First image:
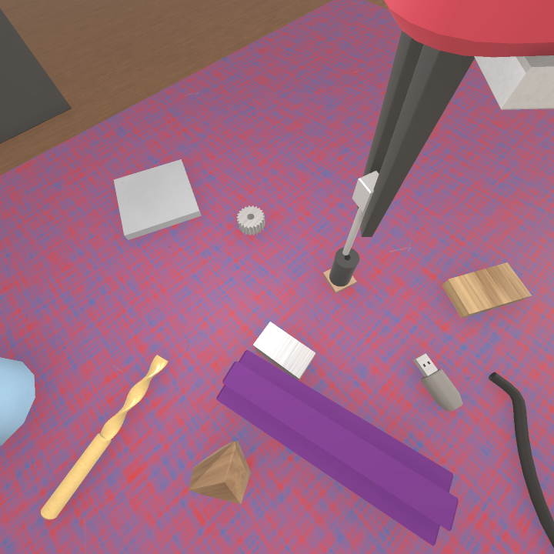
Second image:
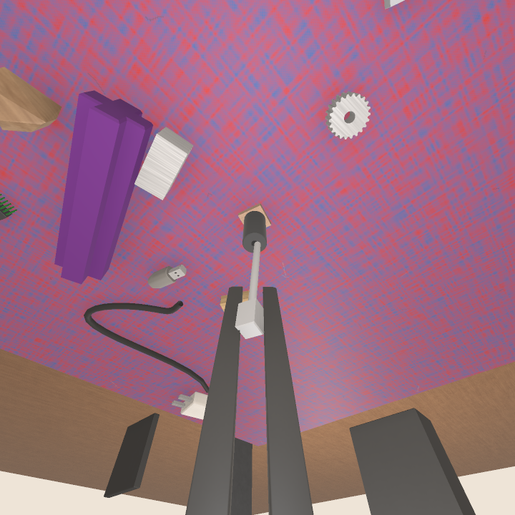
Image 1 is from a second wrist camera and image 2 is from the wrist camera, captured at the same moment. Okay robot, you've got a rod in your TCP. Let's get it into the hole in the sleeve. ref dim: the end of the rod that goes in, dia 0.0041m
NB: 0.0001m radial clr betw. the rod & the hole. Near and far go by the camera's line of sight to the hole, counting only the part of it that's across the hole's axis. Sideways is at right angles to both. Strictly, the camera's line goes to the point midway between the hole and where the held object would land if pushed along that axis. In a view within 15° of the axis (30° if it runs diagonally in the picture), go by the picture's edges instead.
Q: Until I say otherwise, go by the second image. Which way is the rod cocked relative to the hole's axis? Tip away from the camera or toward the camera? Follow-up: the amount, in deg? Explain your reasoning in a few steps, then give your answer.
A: Tip at x=257, y=243
50 mm back along its center line: x=252, y=300
If it were straight, that would be at x=258, y=301
The difference has a component of 0.7 px toward the camera
At about 1.41 px/mm, that's 0.7 / 1.41 = 0.5 mm
Its back end leans asin(0.5 / 50) = 1° that way, so its tip points away from the camera
Answer: away, 1°
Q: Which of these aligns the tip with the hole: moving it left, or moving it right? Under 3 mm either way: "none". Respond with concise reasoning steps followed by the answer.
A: Tip at x=257, y=243, hole at x=254, y=243
Gap along the axis ≈ 2.5 mm
Pushed straight in, it lands at x=257, y=241
Its miss has a component of 2.9 px right
Scale that way ≈ 1.53 px/mm
Offset = 2.9 / 1.53 = 1.9 mm
Answer: none
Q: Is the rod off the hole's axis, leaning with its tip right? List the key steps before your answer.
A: Tip at x=257, y=243
50 mm back along its center line: x=252, y=300
If it were straight, that would be at x=258, y=301
The difference has a component of 5.7 px left
At about 2.04 px/mm, that's 5.7 / 2.04 = 2.8 mm
Its back end leans asin(2.8 / 50) = 3° that way, so its tip points right
Answer: yes
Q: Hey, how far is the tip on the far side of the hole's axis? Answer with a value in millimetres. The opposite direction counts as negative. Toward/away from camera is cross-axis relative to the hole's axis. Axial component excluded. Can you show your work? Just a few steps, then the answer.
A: The second image: tip at x=257, y=243, hole at x=254, y=243
The first image: tip at x=345, y=253, hole at x=347, y=257
Let g be the gap along the axis, d the offset away from the second image's camera, and s the offset to the right in the second image
s ≈ 1.9 mm
In the second image it looks 0.1 mm out along the axis: 0.56 g + 0.83 d - 0.01 s = 0.1
In the first image it looks -2.2 mm across the axis (right is positive): 0.91 d - 0.41 s = -2.2
Solving: g = 2.5 mm, d = -1.6 mm
Answer: -1.6
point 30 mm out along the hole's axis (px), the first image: x=357, y=231
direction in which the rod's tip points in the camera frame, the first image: [0.05, 0.38, 0.92]
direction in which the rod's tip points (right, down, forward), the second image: [0.05, -0.60, 0.80]
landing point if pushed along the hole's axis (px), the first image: x=344, y=254
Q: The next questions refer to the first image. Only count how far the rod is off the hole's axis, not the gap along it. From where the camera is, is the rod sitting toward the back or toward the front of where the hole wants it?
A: back
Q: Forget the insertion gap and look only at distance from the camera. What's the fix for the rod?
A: Move it toward the camera.
